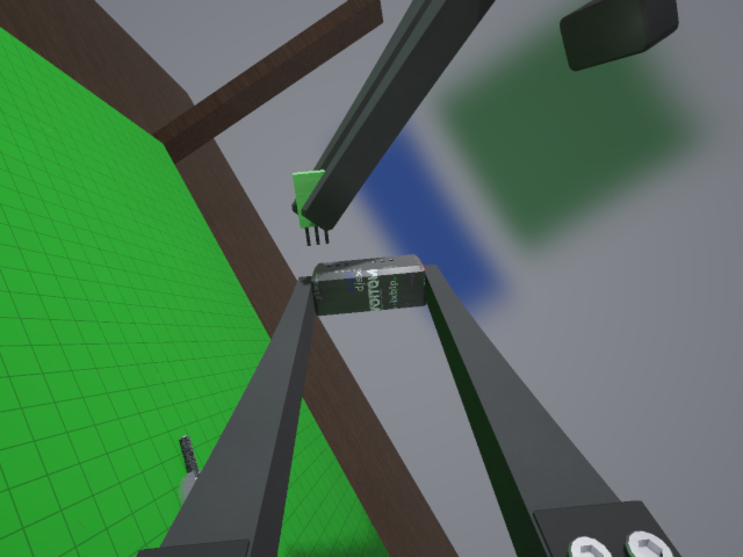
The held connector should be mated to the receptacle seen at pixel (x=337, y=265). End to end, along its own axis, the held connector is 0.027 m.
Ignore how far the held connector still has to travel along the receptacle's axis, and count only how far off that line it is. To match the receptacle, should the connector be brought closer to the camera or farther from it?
Farther

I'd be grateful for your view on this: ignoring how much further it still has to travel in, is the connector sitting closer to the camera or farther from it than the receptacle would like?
closer

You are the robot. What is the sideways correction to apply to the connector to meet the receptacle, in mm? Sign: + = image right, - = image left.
+6.4 mm
